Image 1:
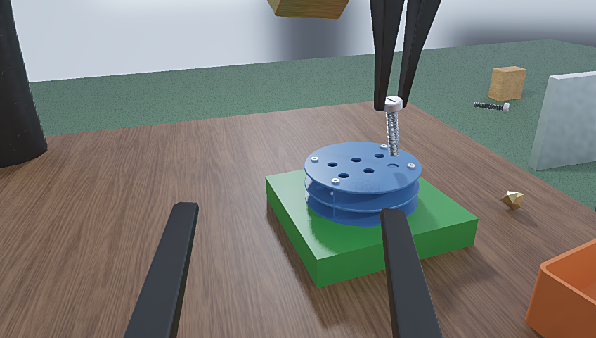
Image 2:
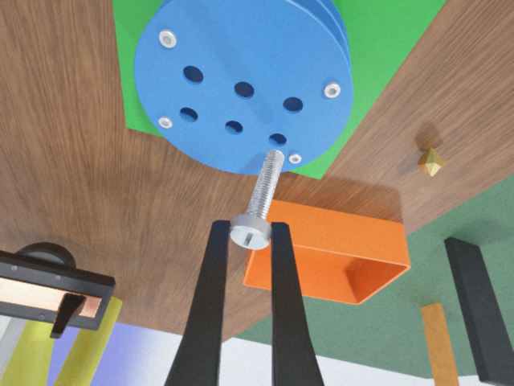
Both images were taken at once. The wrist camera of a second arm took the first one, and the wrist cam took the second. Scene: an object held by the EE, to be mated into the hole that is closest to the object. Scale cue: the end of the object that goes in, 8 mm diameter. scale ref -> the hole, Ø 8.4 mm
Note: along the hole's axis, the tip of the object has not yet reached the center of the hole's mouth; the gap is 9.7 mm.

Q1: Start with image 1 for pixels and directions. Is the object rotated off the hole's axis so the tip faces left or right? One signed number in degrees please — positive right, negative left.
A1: 6
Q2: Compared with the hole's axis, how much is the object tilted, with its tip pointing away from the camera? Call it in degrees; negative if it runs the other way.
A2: 5
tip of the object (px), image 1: (394, 154)
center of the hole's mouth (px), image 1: (392, 165)
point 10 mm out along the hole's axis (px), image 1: (393, 154)
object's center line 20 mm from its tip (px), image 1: (392, 130)
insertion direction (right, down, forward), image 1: [0.03, 0.90, 0.44]
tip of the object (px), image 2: (275, 155)
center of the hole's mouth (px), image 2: (277, 140)
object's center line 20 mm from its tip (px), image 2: (264, 190)
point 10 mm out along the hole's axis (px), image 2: (275, 156)
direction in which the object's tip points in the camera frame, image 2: [0.27, -0.76, 0.59]
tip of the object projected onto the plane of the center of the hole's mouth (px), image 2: (277, 140)
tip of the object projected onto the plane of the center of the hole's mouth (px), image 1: (393, 165)
